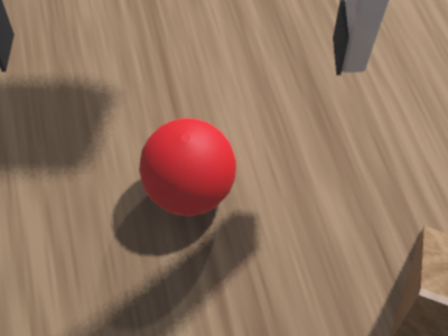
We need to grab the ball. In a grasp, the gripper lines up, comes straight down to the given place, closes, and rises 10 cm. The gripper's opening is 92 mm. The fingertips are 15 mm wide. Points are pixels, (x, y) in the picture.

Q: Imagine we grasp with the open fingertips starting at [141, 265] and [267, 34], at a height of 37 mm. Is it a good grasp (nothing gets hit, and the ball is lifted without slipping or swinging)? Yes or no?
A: No
